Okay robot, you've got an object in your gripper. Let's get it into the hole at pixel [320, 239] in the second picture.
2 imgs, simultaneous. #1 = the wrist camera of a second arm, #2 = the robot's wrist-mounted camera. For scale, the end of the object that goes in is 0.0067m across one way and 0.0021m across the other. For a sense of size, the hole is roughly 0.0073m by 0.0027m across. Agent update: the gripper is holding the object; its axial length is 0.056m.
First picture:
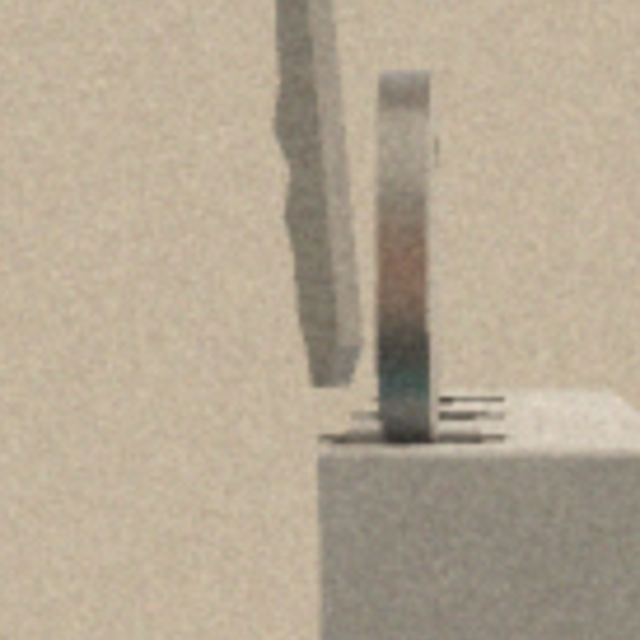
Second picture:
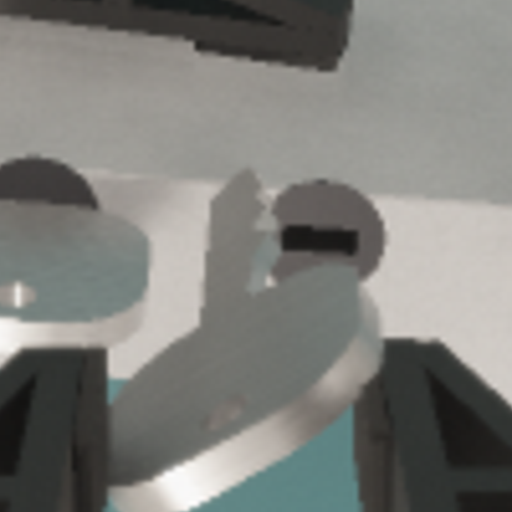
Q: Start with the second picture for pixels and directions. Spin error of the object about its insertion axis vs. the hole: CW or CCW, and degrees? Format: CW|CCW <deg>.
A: CCW 37
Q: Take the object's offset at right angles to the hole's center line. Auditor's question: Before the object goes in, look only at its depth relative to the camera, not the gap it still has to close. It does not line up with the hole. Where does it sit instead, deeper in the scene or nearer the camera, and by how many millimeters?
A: Nearer the camera, 8 mm
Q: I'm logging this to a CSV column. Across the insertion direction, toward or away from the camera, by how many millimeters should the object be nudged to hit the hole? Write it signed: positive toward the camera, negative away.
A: -8
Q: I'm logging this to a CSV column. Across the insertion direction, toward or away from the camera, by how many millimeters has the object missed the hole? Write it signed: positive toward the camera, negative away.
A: 8
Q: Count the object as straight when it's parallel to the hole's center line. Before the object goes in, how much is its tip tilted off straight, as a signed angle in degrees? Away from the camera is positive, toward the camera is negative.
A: +5°
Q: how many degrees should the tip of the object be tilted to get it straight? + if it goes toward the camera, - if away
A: +5°
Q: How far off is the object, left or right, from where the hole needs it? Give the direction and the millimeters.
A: 7 mm left
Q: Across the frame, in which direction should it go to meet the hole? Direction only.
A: right
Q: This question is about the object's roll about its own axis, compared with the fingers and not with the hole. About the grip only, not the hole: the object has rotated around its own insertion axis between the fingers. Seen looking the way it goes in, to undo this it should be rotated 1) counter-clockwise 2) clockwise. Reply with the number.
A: 2
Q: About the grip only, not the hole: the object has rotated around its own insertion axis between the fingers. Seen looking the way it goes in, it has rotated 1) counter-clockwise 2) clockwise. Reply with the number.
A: 1
